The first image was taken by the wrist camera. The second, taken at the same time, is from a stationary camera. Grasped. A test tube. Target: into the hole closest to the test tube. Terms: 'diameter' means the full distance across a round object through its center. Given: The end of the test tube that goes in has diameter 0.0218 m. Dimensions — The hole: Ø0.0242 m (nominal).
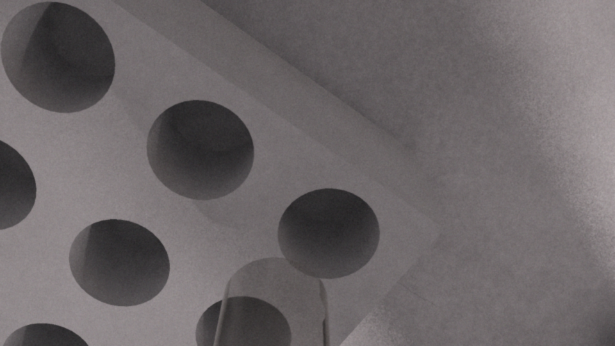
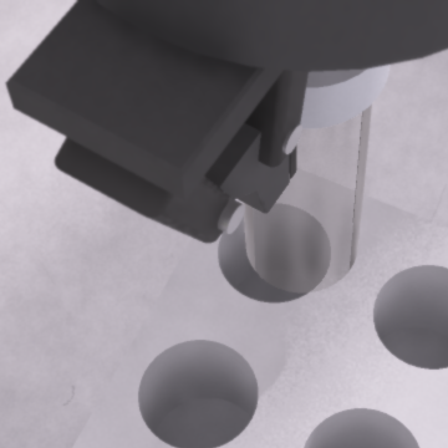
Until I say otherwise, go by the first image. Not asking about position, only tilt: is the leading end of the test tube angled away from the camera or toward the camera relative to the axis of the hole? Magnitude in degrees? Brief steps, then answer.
If it were straight, the test tube would be seen about 33° from end-on
It's seen about 33° from end-on
Its back end leans 33 - 33 = 0°
So: 0°
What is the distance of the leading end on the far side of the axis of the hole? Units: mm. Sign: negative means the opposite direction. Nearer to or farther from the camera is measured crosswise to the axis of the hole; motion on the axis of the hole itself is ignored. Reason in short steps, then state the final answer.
The first image: leading end at (275, 300), hole at (328, 234)
The second image: leading end at (302, 245), hole at (274, 252)
Let g be the gap along the axis, d the offset away from the first image's camera, and s the offset to the right in the first image
s ≈ -11.6 mm
In the first image it looks 13.0 mm out along the axis: 0.47 g + 0.88 d + 0.06 s = 13.0
In the second image it looks 5.4 mm across the axis (right is positive): 0.99 d - 0.16 s = 5.4
Solving: g = 22.4 mm, d = 3.6 mm
So: 3.6
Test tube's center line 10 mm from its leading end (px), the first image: (273, 329)
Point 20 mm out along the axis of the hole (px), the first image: (331, 280)
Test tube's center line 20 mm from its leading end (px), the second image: (303, 191)
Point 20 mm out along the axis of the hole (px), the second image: (273, 203)
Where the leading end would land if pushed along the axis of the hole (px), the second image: (301, 297)
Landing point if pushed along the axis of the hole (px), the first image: (279, 247)
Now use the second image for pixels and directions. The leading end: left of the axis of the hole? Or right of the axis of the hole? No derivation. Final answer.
Right
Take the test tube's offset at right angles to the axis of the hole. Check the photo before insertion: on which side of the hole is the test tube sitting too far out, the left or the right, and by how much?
The right, 5.6 mm
